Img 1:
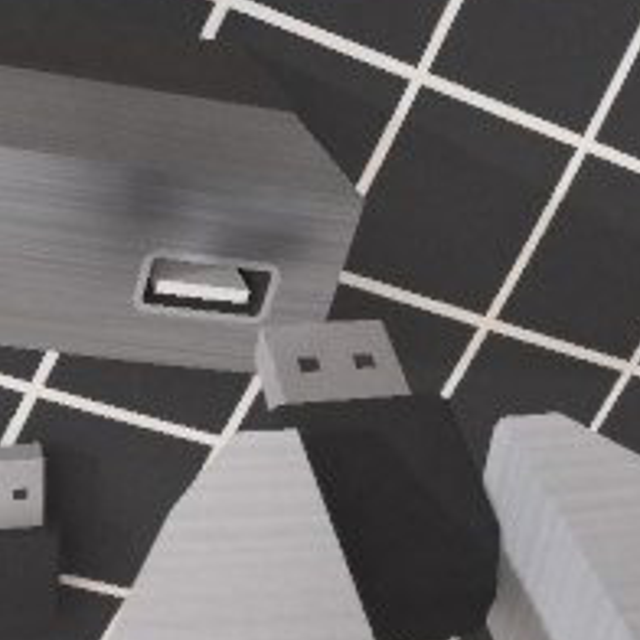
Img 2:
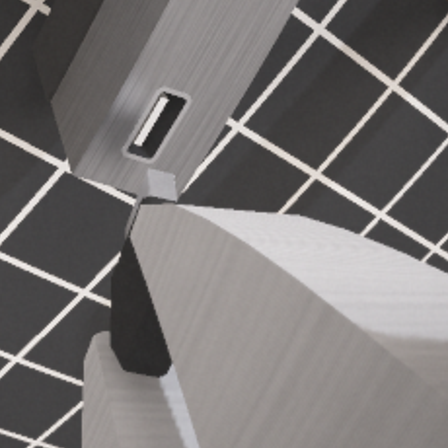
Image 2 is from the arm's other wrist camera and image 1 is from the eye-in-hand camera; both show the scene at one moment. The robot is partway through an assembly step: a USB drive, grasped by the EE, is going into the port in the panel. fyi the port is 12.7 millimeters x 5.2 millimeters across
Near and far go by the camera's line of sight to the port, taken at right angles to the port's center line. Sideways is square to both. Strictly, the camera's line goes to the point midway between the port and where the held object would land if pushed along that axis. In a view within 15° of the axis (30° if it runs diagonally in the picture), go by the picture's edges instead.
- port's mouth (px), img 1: x=207, y=287
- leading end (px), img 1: x=317, y=338
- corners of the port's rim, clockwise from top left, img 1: x=153, y=256, x=273, y=271, x=258, y=316, x=140, y=303
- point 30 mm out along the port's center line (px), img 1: x=297, y=460
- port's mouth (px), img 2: x=156, y=126
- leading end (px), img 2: x=149, y=201
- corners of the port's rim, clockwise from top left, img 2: x=161, y=90, x=187, y=99, x=151, y=159, x=125, y=151
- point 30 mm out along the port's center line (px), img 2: x=210, y=243
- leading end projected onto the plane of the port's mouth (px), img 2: x=136, y=166
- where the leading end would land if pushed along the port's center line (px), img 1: x=287, y=290
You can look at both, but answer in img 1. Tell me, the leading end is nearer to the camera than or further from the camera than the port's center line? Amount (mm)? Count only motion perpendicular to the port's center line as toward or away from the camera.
5.2 mm further
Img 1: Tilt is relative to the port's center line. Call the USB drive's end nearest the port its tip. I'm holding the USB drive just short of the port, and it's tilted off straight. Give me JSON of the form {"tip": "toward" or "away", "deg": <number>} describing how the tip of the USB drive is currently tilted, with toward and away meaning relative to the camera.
{"tip": "toward", "deg": 9.9}
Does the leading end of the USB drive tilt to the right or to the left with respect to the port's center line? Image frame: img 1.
right
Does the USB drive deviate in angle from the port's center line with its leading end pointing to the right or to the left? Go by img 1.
right
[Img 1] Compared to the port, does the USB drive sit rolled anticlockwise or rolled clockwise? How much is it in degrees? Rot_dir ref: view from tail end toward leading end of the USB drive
11.4° anticlockwise
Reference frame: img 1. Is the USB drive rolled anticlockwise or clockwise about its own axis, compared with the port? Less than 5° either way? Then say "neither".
anticlockwise
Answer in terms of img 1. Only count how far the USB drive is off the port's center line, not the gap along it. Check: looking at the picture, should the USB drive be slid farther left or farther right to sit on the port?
Farther left
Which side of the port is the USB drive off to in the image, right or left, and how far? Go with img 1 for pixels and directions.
Right, 6.7 mm
